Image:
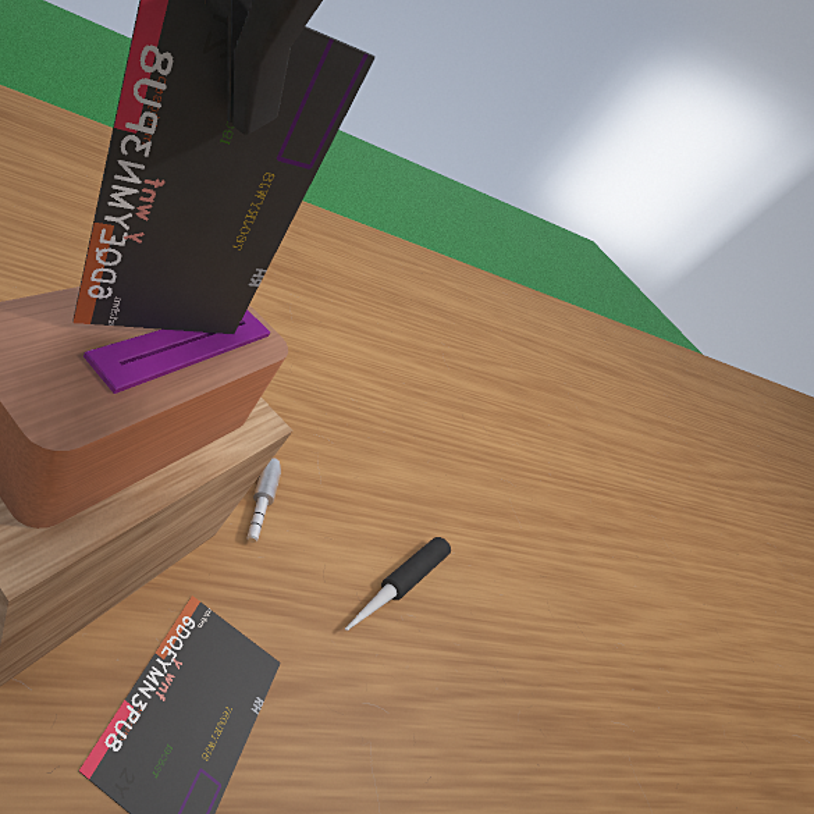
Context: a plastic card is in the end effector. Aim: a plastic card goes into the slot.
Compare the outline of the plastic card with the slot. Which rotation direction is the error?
Clockwise

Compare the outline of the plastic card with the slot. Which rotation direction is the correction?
Counterclockwise

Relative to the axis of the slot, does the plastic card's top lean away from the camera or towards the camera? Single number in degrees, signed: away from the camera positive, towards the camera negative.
0

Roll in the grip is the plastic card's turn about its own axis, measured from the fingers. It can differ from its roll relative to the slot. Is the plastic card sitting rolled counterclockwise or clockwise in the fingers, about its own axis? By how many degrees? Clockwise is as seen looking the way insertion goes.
24° clockwise
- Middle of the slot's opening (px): x=189, y=340
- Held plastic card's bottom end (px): x=159, y=328
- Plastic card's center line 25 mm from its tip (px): x=183, y=263
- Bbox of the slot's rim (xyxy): [122, 321, 243, 363]
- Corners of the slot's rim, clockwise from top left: x=122, y=360, x=241, y=321, x=243, y=323, x=125, y=363
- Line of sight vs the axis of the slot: 52°

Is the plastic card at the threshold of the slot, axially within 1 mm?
Yes
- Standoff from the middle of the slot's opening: 0.0001 m
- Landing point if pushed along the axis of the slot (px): x=159, y=328
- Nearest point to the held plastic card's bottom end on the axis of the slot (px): x=189, y=339
